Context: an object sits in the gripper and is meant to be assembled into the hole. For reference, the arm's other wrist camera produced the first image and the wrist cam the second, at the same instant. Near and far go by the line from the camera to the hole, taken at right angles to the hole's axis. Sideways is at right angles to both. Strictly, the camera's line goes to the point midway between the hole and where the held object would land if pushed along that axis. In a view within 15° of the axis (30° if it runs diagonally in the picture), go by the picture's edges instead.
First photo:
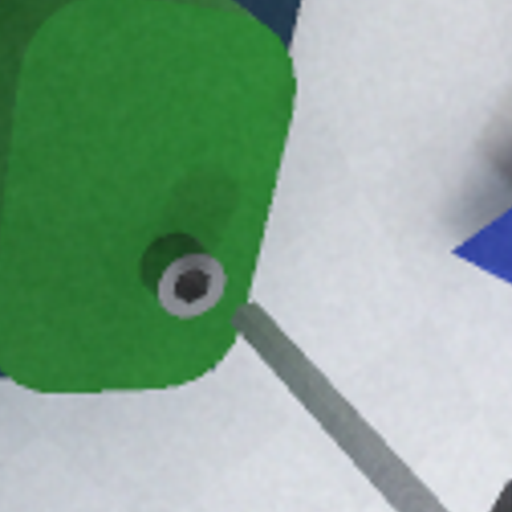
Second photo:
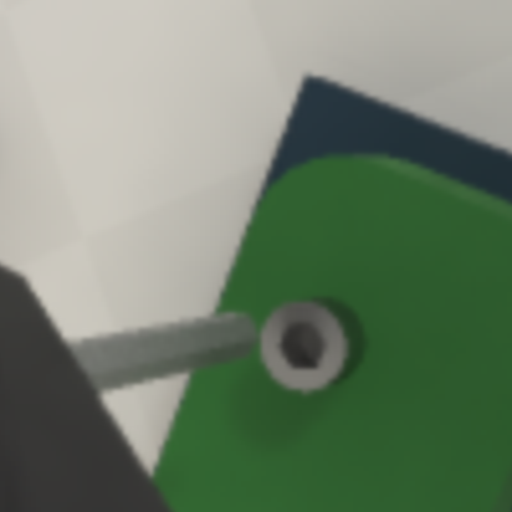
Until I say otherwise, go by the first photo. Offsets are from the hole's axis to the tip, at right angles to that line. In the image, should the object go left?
Yes
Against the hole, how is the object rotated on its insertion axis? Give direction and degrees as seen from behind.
Clockwise 12.0°
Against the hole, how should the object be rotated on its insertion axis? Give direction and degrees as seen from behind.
Anticlockwise 12.0°
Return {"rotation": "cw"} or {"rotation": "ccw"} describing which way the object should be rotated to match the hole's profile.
{"rotation": "ccw"}
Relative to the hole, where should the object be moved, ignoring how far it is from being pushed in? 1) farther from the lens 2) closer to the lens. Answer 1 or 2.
2
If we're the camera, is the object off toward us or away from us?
away from us
